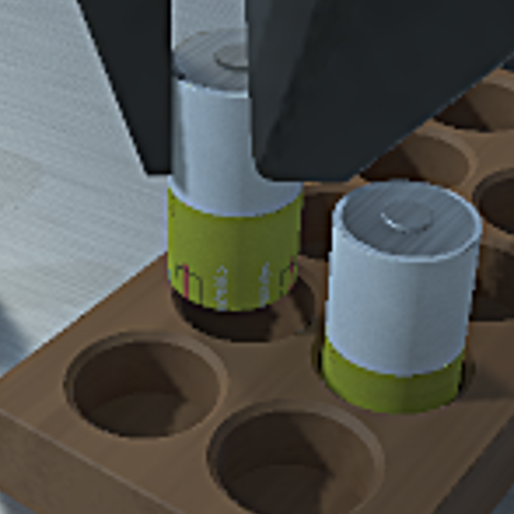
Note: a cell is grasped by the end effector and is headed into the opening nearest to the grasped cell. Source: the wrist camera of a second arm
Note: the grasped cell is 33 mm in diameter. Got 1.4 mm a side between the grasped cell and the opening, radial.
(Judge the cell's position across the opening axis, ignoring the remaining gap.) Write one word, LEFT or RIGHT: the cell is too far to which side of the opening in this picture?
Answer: LEFT
